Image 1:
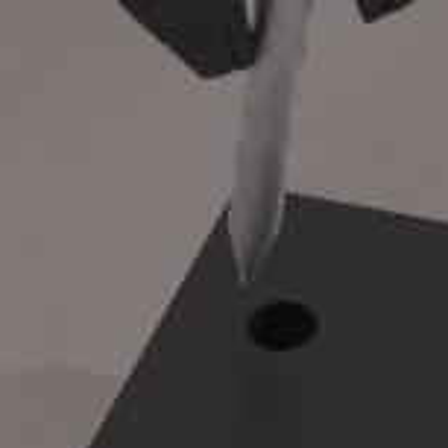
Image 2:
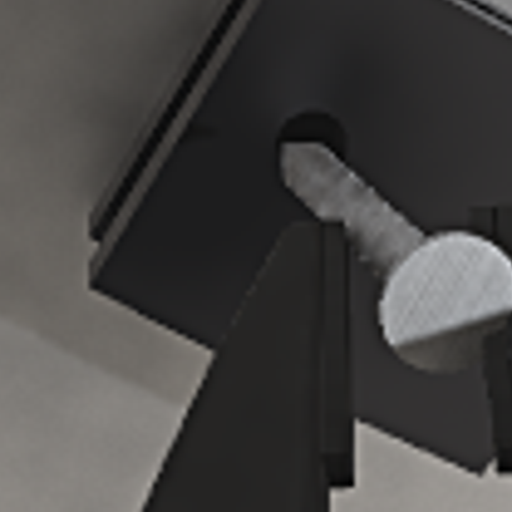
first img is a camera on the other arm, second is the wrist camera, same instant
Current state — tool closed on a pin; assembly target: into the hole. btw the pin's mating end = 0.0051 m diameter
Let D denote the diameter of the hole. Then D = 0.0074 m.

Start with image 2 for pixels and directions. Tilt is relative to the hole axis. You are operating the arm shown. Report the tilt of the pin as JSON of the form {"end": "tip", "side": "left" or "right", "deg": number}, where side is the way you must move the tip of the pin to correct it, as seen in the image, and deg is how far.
{"end": "tip", "side": "right", "deg": 10}
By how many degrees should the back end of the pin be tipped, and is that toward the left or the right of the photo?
10°, toward the left.
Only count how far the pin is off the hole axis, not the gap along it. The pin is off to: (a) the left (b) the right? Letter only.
a
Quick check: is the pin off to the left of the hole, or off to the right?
It's off to the left.
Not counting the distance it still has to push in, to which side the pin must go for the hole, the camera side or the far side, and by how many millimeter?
To the far side, 2.3 mm.
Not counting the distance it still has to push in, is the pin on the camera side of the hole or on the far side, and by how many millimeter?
On the camera side, 2.3 mm.
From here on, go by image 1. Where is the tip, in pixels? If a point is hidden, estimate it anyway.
(245, 286)
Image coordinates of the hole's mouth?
(281, 325)
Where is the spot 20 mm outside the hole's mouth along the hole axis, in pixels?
(269, 168)
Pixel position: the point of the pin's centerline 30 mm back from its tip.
(280, 26)
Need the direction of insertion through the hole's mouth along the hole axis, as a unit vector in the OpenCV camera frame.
[0.05, 0.61, 0.79]
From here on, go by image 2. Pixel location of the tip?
(286, 146)
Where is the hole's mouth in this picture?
(312, 145)
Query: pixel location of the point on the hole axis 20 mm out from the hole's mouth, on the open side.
(337, 206)
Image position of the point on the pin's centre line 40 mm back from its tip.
(425, 279)
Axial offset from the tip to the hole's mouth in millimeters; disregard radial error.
4.8 mm
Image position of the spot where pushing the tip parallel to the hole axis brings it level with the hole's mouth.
(281, 133)
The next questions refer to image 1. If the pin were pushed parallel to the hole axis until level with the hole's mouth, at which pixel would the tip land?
(248, 322)
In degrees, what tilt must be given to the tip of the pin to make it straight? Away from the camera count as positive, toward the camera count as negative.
+2°
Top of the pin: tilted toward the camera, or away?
Away
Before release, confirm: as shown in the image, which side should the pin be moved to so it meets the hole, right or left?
Right
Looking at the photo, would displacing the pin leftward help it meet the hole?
No
